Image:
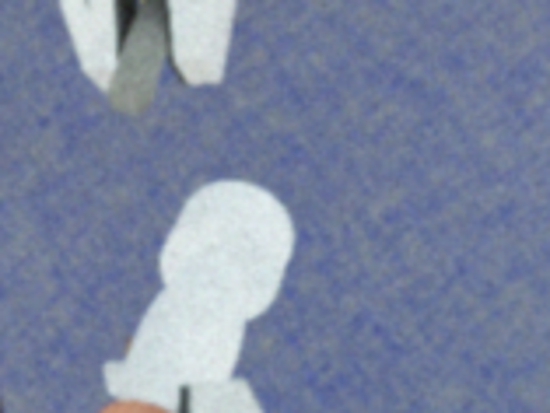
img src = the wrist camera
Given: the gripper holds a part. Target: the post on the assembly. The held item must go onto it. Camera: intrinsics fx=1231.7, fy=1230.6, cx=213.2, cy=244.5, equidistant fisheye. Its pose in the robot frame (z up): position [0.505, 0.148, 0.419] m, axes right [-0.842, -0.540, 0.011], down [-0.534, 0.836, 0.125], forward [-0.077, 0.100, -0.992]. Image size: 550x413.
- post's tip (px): x=129, y=94
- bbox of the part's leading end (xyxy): [182, 180, 292, 277]
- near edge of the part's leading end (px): x=245, y=182
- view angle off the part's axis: 34 degrees
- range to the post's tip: 14.8 cm
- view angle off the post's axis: 19 degrees
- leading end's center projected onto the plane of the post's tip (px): x=238, y=202

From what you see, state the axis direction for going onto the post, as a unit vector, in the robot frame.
[0.12, -0.28, -0.95]

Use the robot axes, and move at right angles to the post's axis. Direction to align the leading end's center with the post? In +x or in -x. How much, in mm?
+x, 18.4 mm

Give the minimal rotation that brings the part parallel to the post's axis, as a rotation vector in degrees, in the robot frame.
[12, -5, 3]

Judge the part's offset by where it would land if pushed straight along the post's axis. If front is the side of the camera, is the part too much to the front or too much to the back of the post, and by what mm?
Too much to the back, 11.5 mm.

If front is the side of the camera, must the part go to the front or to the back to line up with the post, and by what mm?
To the front, 11.5 mm.

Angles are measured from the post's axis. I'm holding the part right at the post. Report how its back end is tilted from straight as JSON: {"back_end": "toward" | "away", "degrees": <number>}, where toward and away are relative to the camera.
{"back_end": "away", "degrees": 10}

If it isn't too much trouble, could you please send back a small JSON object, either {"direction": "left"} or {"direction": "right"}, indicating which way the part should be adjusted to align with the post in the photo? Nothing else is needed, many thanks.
{"direction": "left"}

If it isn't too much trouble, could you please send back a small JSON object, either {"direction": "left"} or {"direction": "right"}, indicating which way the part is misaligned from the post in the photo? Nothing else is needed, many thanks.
{"direction": "right"}

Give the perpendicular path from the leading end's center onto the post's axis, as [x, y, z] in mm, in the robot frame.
[18.4, -4.2, 3.5]

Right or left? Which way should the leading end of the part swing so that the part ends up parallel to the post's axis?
left

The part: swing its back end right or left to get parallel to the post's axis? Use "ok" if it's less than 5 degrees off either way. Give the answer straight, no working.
right
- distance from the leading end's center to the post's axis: 19.2 mm
